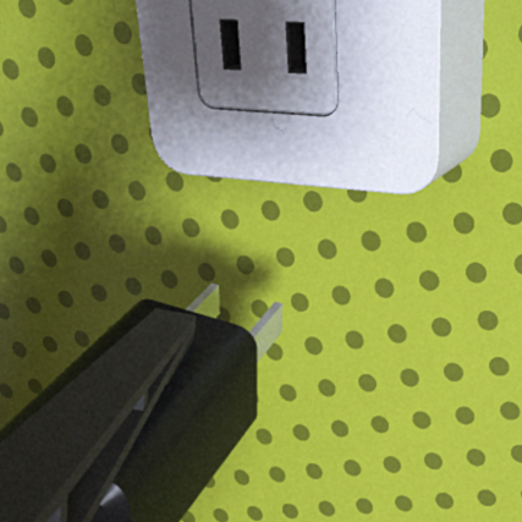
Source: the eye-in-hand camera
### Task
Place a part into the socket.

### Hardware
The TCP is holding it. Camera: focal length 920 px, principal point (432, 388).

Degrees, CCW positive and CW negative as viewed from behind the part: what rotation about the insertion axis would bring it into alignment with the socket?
10°

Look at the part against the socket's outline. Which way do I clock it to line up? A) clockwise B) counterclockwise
B

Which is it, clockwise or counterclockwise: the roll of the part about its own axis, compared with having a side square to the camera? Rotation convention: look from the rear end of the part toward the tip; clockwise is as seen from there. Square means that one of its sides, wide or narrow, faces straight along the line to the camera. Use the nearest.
Counterclockwise

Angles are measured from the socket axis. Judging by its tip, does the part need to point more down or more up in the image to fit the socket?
down

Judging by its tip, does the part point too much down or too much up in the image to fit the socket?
up

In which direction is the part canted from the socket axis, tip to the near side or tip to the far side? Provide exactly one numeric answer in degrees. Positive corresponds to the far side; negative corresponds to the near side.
-4

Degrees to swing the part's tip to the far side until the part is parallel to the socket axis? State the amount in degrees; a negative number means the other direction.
+4

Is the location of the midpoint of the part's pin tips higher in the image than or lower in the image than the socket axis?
Lower

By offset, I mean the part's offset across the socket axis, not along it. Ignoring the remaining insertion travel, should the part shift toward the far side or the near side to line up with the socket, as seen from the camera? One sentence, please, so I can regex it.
It should shift toward the near side.

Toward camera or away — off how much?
19 mm away from the camera.

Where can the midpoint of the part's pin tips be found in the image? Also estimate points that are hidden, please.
(247, 306)

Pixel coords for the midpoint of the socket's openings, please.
(263, 46)

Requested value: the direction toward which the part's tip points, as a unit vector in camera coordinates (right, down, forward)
[0.30, -0.58, 0.76]

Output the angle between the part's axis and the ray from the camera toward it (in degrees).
43 degrees

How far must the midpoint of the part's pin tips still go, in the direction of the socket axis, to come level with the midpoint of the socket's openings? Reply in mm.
11 mm

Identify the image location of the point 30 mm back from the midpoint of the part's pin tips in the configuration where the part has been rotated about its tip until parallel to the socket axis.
(154, 370)

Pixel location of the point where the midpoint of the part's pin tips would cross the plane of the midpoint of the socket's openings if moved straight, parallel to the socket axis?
(276, 287)
